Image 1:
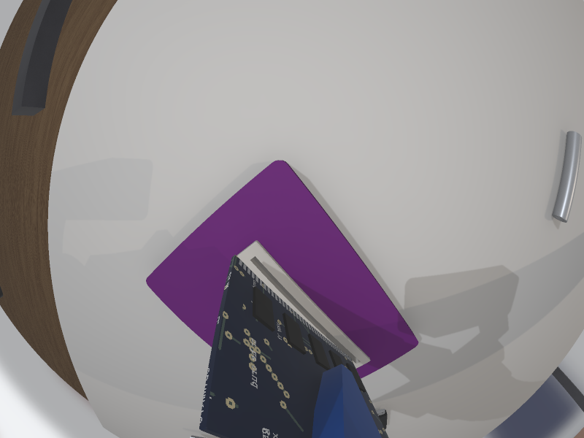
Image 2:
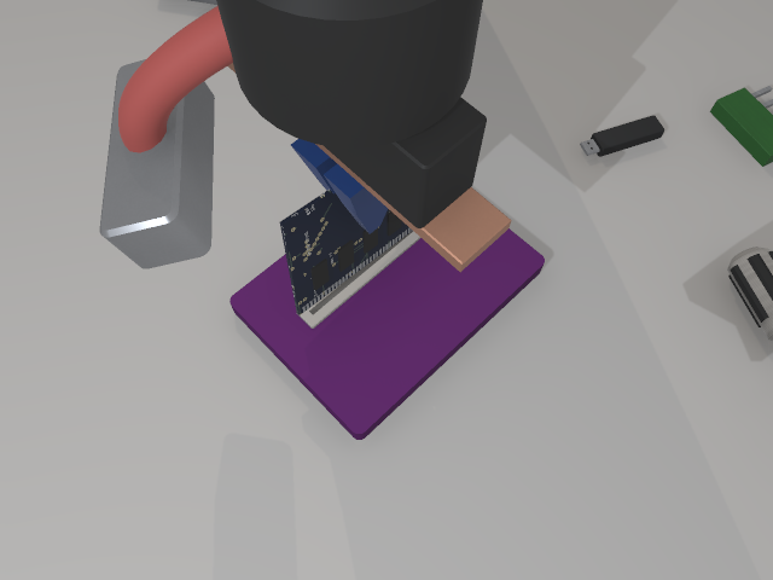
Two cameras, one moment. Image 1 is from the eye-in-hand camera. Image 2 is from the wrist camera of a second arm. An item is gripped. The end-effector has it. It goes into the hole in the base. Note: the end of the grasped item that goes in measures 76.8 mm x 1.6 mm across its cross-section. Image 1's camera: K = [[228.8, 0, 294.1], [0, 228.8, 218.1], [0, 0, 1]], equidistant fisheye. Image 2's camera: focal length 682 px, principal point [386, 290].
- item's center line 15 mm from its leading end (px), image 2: [364, 242]
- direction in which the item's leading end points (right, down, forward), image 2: [0.00, 0.59, 0.81]

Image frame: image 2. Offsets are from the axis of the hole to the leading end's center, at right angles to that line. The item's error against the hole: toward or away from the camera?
Toward

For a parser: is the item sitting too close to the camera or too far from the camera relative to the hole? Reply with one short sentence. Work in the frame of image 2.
It is too close to the camera.
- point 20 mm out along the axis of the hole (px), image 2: [375, 235]
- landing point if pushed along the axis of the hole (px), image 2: [365, 269]
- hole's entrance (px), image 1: [314, 322]
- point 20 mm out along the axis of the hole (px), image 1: [318, 356]

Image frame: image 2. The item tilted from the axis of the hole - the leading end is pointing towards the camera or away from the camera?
towards
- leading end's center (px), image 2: [365, 264]
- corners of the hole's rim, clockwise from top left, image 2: [310, 310], [433, 208], [437, 211], [314, 314]
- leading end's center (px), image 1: [303, 320]
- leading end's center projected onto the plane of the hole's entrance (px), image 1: [302, 313]
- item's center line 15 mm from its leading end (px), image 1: [310, 347]
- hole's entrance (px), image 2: [376, 258]
